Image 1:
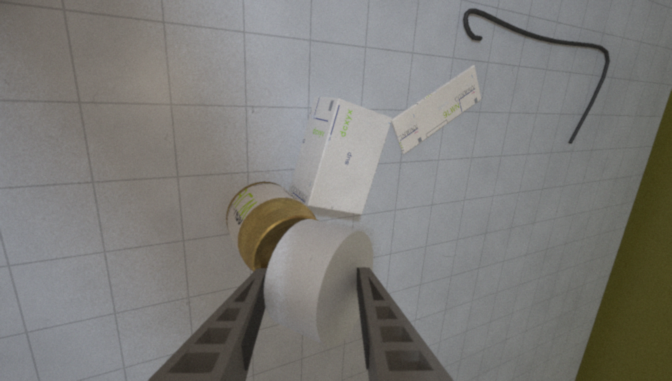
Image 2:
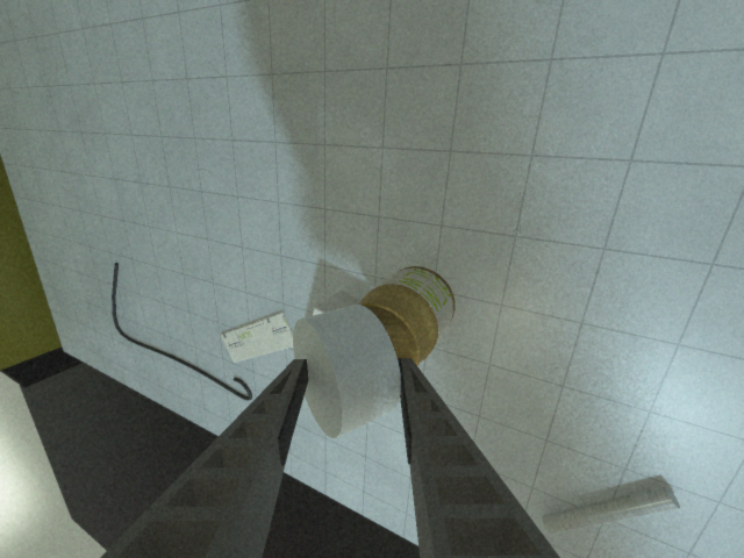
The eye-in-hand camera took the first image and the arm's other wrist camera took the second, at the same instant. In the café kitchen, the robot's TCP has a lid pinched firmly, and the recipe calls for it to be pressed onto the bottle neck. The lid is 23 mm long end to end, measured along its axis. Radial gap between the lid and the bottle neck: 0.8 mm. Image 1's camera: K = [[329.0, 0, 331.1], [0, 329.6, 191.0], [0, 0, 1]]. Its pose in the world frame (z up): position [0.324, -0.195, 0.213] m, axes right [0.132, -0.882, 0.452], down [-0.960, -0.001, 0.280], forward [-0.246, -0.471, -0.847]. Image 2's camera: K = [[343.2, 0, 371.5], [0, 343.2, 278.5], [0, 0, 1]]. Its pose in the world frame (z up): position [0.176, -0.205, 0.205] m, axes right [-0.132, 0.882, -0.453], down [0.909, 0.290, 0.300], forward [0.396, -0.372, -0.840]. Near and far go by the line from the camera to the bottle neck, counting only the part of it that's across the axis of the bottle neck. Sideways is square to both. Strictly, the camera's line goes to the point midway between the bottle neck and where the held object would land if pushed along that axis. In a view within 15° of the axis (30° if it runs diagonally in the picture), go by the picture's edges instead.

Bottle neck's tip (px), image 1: [294, 255]
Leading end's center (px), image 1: [299, 270]
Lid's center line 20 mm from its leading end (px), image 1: [342, 285]
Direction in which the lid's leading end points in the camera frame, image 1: [-0.85, -0.15, 0.51]
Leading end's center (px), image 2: [368, 357]
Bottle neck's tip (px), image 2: [376, 345]
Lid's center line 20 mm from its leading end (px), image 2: [321, 374]
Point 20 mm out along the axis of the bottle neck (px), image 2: [353, 370]
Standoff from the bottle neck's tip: 11.1 mm
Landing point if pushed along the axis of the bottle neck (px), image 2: [381, 344]
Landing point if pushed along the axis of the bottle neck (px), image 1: [290, 258]

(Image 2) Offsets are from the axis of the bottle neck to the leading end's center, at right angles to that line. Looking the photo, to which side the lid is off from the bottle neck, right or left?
Right

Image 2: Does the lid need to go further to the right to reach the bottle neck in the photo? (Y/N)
N

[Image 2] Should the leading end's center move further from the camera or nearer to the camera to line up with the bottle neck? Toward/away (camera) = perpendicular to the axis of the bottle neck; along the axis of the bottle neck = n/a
Further

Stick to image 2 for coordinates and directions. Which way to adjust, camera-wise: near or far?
Far.

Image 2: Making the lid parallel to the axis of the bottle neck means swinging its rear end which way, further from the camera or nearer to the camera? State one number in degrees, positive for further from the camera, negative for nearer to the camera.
-20

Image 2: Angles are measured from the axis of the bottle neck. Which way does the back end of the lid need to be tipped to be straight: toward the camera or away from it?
The back end needs to be tipped toward the camera.

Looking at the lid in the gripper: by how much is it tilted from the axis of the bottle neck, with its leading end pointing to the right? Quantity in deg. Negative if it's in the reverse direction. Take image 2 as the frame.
+24

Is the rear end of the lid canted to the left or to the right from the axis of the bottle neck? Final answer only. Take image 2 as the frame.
Left

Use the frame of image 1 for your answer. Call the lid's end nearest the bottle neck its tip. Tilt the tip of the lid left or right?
Right

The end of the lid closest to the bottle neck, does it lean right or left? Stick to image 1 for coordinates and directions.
It leans left.
